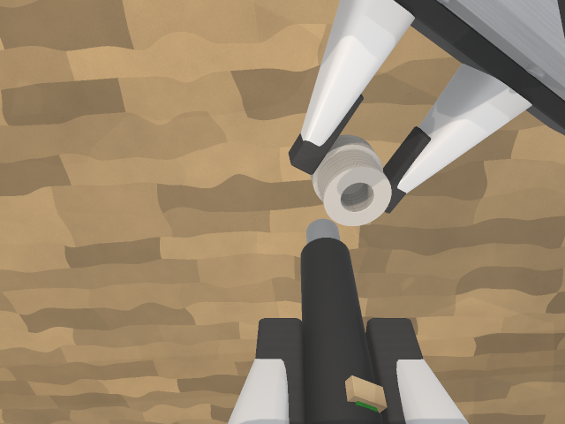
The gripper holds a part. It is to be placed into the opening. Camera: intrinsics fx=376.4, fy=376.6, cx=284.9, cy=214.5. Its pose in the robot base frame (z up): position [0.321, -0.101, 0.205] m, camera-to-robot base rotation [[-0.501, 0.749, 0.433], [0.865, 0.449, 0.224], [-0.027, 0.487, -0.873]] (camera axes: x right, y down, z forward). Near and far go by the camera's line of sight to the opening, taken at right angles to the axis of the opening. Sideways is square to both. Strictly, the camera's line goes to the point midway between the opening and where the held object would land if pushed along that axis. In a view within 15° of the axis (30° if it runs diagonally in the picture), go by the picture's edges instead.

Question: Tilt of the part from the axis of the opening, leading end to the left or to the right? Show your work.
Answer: Leading end at (322, 231)
50 mm back along its center line: (339, 389)
If it were straight, that would be at (366, 387)
The difference has a component of 26.0 px to the left
At about 5.32 px/mm, that's 26.0 / 5.32 = 4.9 mm
Its back end leans asin(4.9 / 50) = 6° that way, so its leading end points to the right
So: Right
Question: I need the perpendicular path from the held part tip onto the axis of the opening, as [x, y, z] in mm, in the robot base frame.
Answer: [-9.9, 9.5, -1.2]
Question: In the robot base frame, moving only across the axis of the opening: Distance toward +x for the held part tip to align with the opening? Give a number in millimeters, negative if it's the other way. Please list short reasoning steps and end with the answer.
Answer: Move to the right ≈ 13.7 mm, along [-0.79, 0.61, -0.08]
Move away from the viewer ≈ 1.4 mm, along [0.62, 0.78, -0.11]
x: 13.7 × -0.79 + 1.4 × 0.62 = -10.0 mm
So: -10.0
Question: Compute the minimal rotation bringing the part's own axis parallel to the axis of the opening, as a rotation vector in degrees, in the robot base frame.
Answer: [-5, -3, 0]
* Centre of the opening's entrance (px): (357, 198)
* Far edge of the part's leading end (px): (327, 242)
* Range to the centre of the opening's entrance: 12.3 cm
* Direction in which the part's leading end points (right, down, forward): [0.02, -0.56, 0.83]
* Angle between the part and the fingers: 0 degrees
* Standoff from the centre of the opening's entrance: 11.9 mm
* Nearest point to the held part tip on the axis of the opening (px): (367, 218)
